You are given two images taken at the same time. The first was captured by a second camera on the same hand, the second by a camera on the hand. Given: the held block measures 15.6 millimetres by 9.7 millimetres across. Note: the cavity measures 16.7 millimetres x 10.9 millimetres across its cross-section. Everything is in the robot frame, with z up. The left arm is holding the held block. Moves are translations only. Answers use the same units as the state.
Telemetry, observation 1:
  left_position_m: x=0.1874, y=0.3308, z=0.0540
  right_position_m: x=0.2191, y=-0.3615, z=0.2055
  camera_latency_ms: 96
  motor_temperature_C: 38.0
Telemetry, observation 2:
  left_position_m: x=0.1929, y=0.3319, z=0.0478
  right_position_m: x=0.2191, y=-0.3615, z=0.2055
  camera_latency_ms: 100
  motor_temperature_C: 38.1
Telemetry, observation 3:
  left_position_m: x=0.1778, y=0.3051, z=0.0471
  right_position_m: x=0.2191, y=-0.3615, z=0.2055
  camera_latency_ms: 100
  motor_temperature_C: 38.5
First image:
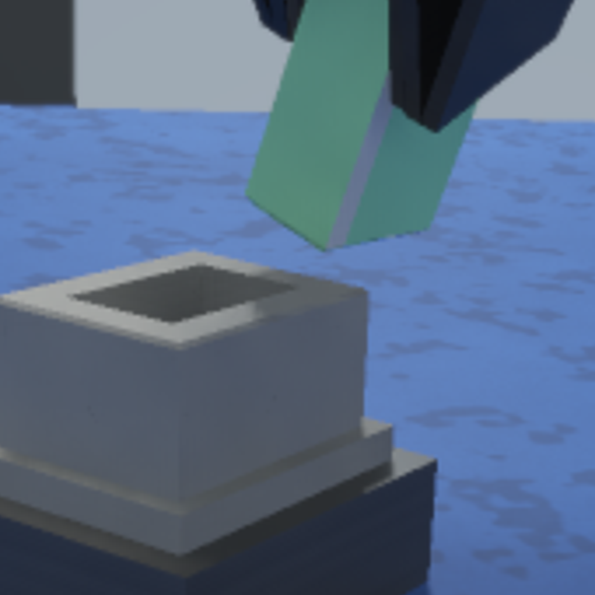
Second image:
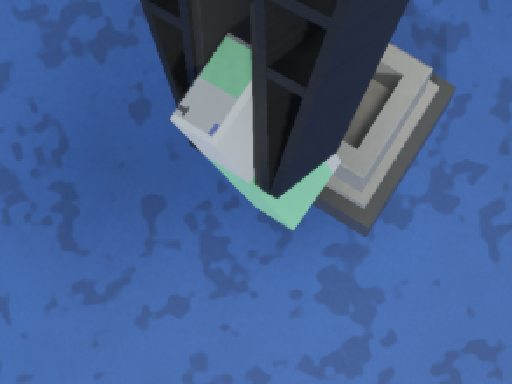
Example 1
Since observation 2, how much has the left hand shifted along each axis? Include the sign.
x=-0.0151, y=-0.0268, z=-0.0007

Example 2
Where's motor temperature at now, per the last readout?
38.5 C

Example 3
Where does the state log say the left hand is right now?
x=0.1778, y=0.3051, z=0.0471
